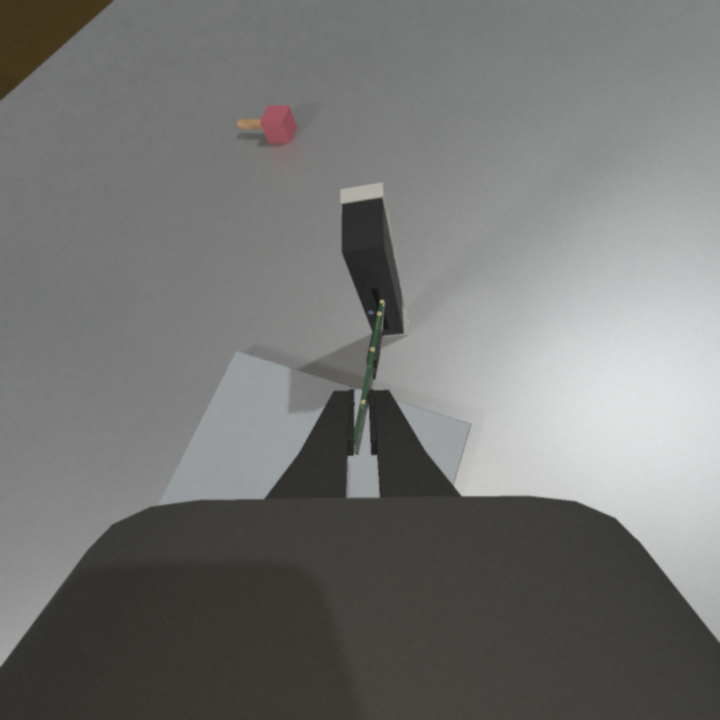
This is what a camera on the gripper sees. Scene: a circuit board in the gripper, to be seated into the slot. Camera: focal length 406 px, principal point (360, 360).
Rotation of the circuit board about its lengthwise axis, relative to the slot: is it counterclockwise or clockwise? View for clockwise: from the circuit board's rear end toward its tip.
clockwise
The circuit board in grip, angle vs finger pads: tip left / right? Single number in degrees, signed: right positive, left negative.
12
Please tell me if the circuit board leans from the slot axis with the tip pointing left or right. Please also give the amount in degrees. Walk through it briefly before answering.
Tip at (381, 319)
50 mm back along its center line: (355, 448)
If it were straight, that would be at (386, 449)
The difference has a component of 30.4 px left
At about 2.93 px/mm, that's 30.4 / 2.93 = 10.4 mm
Its rear end leans asin(10.4 / 50) = 12° that way, so its tip points right
Answer: right, 12°
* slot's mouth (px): (381, 310)
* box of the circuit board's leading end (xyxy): [377, 299, 385, 336]
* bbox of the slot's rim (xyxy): [370, 287, 389, 329]
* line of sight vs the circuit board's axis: 64°
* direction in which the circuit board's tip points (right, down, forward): [0.19, -0.92, 0.34]
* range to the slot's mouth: 16.1 cm
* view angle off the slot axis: 60°
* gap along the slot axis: 4.5 mm
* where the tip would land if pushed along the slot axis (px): (380, 309)
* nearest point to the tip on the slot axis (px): (381, 320)
